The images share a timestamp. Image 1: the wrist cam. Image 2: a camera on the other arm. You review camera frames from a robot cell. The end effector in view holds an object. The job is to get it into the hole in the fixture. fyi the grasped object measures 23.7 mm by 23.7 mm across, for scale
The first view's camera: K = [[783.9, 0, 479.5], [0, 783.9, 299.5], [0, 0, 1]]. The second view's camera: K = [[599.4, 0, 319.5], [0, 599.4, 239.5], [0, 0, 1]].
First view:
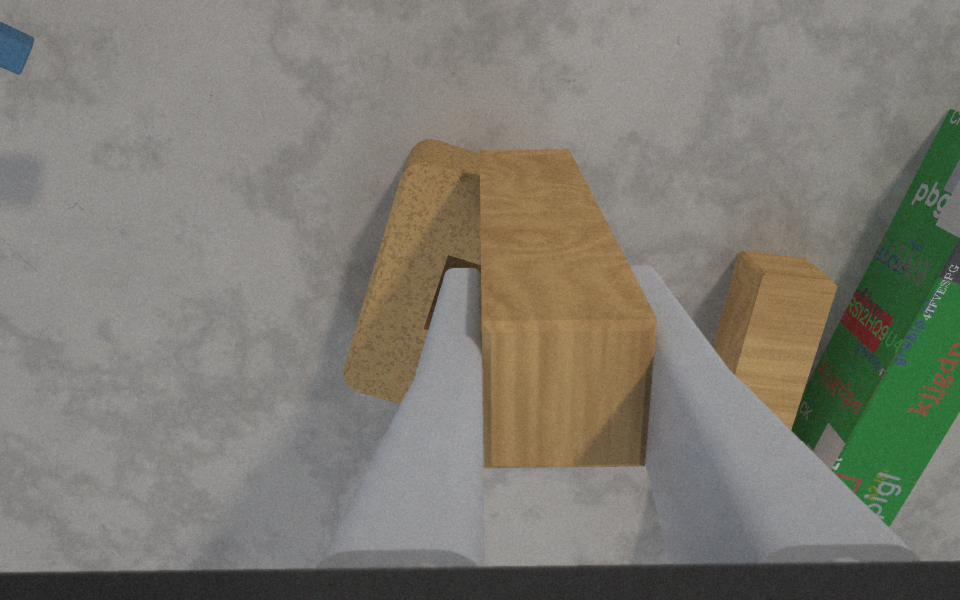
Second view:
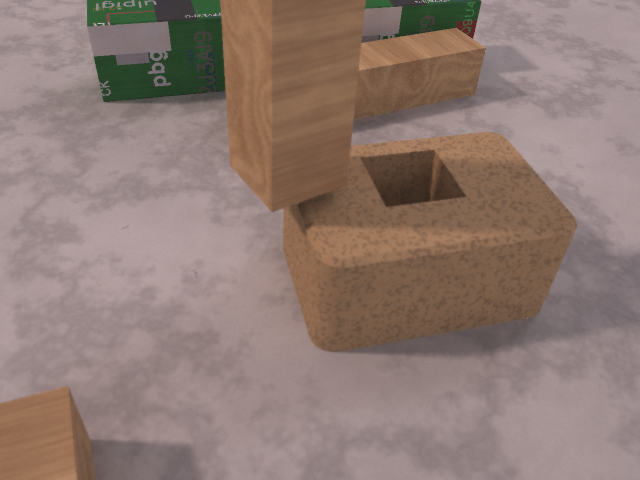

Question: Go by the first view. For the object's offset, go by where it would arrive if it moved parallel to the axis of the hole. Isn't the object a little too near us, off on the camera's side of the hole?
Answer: Yes
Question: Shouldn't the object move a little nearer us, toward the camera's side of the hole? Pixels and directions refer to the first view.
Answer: No
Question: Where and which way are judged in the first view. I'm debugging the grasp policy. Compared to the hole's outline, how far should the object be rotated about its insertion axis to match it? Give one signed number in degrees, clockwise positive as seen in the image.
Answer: 19.1°
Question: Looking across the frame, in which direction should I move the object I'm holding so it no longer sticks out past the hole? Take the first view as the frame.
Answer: To the left.
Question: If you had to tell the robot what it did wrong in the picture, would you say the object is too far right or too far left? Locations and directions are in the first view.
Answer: I'd say it's too far right.
